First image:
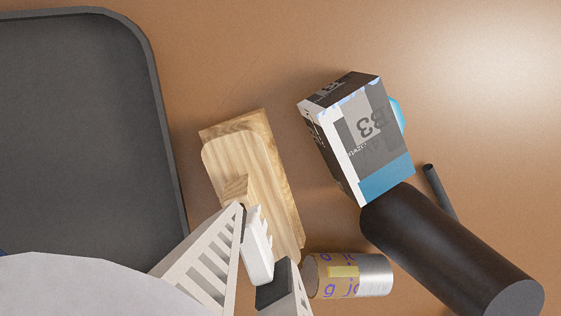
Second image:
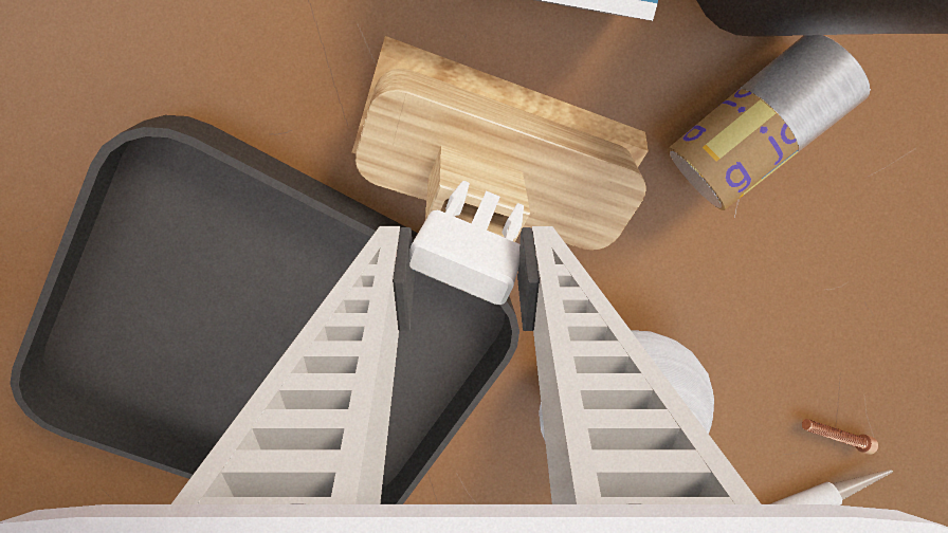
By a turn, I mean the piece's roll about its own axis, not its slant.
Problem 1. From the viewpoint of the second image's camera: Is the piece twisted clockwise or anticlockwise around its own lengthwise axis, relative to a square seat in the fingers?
clockwise
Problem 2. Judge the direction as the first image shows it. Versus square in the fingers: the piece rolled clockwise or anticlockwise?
clockwise
